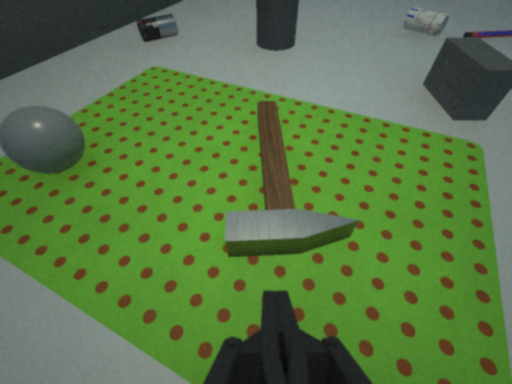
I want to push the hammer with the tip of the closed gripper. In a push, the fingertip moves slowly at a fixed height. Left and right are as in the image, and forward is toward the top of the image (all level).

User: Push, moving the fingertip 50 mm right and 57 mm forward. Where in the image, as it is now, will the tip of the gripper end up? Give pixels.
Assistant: (339, 226)

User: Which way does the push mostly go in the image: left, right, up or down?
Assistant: up

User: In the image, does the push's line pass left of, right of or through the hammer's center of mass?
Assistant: Right of it

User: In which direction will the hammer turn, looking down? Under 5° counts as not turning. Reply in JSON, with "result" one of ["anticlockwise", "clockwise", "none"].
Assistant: {"result": "anticlockwise"}
